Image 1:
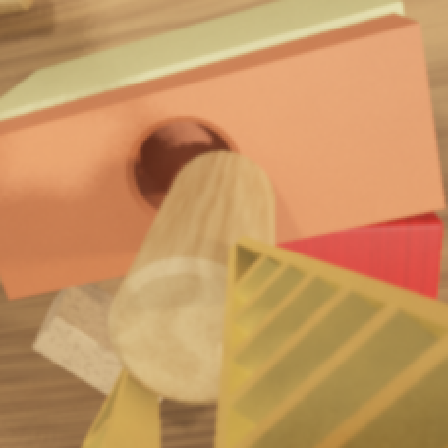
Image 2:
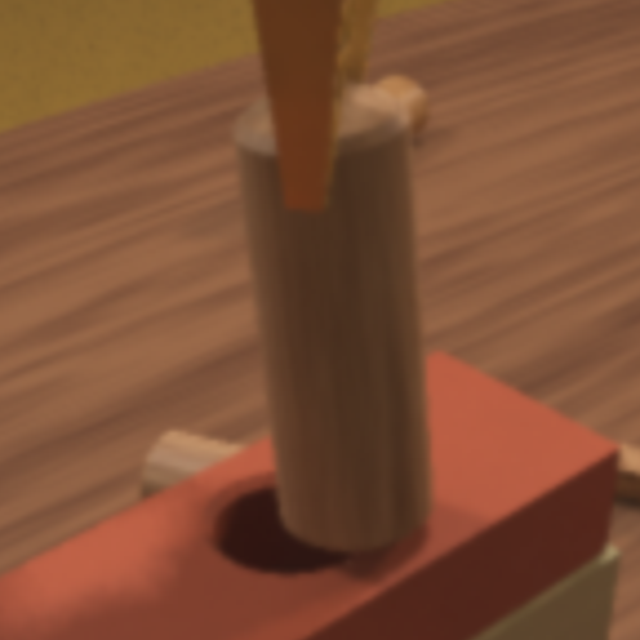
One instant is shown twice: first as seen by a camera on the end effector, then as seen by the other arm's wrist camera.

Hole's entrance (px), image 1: (184, 173)
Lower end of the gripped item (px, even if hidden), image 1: (222, 200)
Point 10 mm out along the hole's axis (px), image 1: (182, 185)
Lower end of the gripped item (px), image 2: (358, 512)
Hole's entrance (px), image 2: (289, 520)
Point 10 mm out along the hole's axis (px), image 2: (289, 475)
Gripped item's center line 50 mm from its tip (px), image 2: (335, 268)
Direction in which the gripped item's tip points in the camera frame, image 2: [0.05, 0.74, 0.67]
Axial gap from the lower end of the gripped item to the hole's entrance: 2.3 mm
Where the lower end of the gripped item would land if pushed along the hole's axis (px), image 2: (357, 522)
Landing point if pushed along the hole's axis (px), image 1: (222, 197)
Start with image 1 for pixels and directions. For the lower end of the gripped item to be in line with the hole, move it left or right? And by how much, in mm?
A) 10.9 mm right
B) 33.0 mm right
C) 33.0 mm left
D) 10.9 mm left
D
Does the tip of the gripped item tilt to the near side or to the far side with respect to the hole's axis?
Far side
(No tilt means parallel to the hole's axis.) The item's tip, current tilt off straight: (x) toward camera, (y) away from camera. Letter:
y
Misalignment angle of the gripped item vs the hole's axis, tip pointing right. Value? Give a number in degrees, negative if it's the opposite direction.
5
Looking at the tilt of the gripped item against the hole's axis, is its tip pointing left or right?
Right
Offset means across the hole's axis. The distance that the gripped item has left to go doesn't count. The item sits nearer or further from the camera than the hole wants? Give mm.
Further, 6.2 mm.
